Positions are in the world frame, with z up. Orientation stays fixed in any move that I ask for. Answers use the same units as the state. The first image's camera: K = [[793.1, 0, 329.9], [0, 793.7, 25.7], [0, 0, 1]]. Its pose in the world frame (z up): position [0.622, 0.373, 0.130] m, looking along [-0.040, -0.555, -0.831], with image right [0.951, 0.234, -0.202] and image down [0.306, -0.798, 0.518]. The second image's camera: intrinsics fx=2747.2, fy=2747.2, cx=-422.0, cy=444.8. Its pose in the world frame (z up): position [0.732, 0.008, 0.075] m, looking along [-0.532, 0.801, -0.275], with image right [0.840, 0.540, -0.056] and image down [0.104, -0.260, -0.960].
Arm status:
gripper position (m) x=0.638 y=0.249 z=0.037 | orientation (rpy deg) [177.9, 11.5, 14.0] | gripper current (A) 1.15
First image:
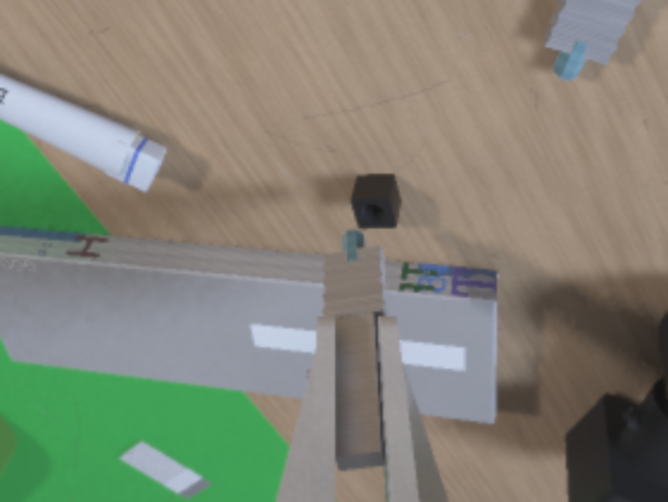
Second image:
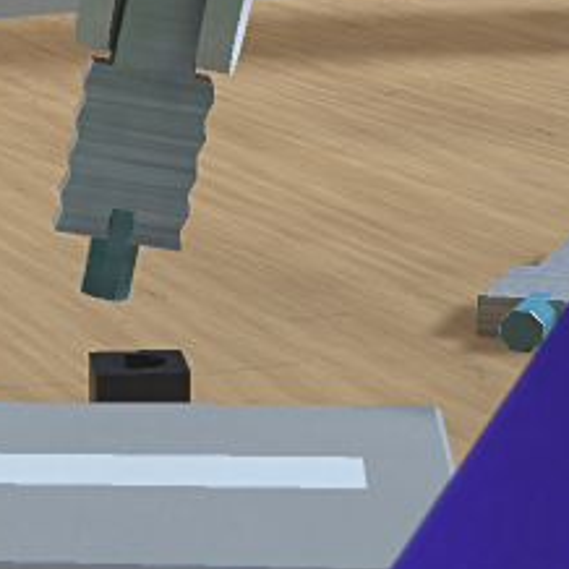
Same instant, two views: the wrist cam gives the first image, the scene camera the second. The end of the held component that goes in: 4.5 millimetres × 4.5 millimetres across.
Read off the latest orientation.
[177.9, 11.5, 14.0]
